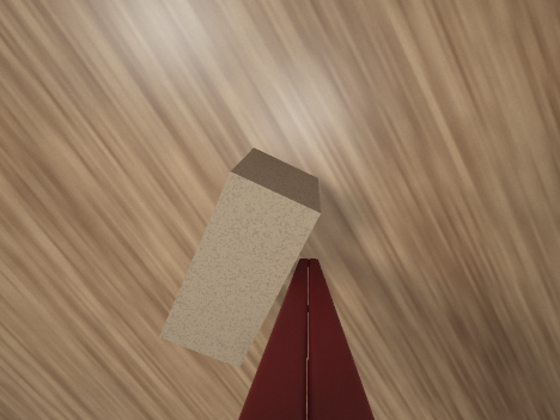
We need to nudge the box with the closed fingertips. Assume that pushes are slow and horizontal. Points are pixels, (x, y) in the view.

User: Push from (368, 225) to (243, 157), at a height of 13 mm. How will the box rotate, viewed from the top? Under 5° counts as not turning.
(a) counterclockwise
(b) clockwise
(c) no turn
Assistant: a
